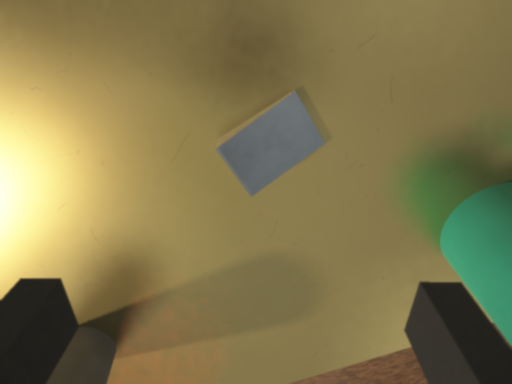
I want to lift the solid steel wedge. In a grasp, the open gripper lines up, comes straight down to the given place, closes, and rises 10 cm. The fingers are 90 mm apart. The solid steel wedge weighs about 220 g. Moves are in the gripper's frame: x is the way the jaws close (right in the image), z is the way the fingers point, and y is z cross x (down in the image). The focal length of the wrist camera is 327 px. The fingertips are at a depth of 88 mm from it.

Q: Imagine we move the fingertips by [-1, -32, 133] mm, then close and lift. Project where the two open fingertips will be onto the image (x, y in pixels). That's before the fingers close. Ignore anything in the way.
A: [172, 83] and [327, 83]

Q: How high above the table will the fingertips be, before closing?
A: 15 mm

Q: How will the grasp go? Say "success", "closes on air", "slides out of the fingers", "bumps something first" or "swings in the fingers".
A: closes on air

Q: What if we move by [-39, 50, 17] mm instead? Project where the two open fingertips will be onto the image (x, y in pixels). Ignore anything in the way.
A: [31, 356] and [261, 359]
